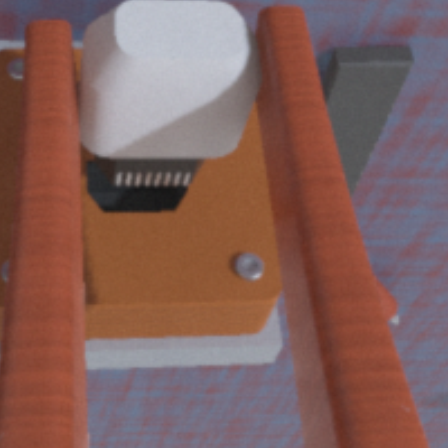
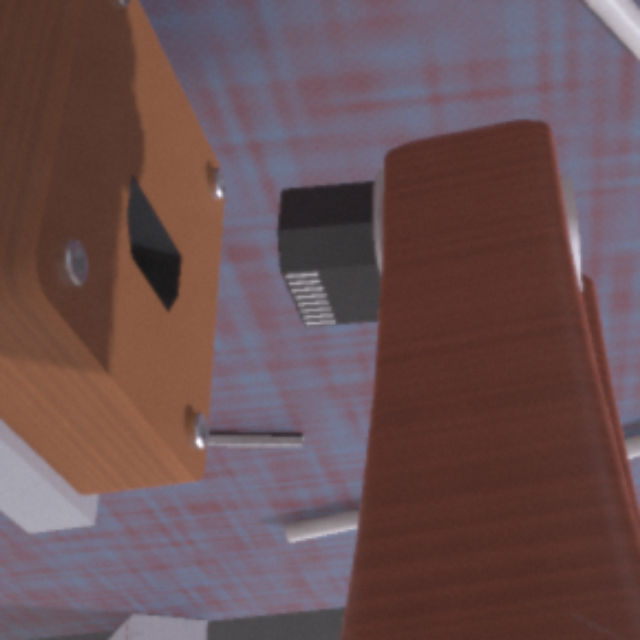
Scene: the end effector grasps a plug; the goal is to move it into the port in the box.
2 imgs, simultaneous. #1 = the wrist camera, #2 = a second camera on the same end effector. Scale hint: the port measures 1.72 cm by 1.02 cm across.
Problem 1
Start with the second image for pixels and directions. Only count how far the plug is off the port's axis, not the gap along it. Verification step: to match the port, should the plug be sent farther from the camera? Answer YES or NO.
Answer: YES

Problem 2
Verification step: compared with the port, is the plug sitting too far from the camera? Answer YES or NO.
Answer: NO

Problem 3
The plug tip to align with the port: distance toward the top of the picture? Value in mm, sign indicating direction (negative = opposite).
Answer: +4.0

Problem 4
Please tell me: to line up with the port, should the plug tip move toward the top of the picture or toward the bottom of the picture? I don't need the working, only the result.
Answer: up

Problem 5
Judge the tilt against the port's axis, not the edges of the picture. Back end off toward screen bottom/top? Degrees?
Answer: Toward screen bottom, 2.8°

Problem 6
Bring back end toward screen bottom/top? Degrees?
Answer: Toward screen top, 2.8°
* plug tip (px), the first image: (149, 157)
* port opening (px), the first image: (137, 185)
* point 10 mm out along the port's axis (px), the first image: (142, 154)
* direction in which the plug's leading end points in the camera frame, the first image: [-0.12, 0.56, 0.82]
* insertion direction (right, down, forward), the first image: [-0.09, 0.60, 0.80]
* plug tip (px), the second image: (294, 265)
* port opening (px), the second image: (154, 250)
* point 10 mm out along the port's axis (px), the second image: (236, 239)
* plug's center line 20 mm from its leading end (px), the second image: (465, 251)
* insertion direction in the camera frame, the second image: [-0.99, 0.13, 0.05]
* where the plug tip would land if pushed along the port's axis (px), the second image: (151, 285)
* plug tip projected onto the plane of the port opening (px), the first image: (140, 211)

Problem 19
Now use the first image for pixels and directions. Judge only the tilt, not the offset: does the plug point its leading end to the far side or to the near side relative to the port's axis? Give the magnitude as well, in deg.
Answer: 2.1° to the far side
